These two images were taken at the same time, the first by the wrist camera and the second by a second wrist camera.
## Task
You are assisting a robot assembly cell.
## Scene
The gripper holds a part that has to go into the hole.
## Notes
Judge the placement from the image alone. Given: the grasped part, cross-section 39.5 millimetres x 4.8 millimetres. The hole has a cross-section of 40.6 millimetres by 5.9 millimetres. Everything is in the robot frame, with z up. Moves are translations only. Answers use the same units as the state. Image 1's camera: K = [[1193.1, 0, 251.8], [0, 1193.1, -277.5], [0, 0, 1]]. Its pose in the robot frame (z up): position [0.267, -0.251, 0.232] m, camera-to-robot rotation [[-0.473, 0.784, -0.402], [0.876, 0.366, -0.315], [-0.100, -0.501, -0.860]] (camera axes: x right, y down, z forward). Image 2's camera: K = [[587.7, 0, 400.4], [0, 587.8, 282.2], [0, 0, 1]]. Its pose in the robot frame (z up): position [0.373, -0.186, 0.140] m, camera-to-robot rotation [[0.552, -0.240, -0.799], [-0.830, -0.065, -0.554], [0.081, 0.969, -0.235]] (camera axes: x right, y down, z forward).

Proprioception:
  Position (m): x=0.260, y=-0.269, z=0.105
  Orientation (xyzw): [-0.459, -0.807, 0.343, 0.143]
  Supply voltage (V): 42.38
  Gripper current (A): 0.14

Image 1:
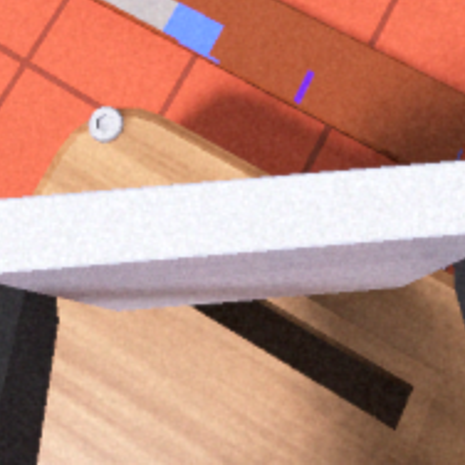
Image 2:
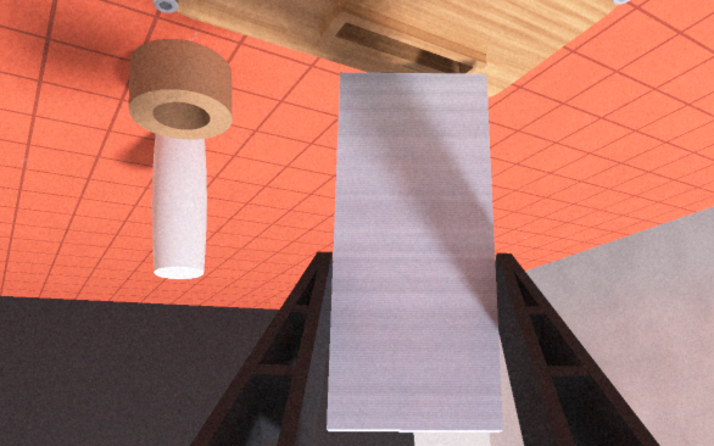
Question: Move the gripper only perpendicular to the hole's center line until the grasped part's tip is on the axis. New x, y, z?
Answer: x=0.264, y=-0.265, z=0.105
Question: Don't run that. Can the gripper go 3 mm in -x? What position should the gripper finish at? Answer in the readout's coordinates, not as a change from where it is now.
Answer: x=0.257, y=-0.269, z=0.105
